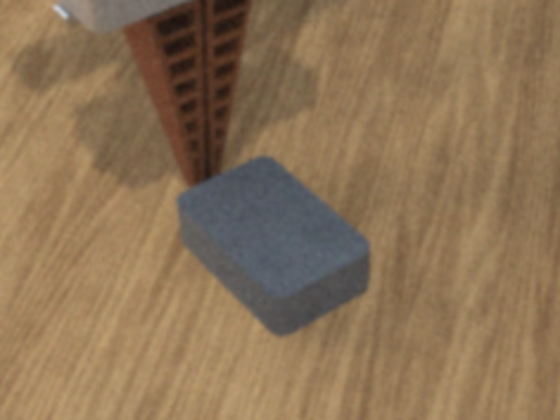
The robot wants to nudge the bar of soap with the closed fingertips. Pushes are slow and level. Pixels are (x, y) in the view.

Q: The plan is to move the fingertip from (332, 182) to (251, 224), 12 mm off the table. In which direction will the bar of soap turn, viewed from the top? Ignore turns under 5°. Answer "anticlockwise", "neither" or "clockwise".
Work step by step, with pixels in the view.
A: In the view, it goes mostly left.
The center of mass is at (272, 242).
The push's line passes above the center of mass.
Pushing left, above the center of mass, turns it counterclockwise.
Answer: anticlockwise
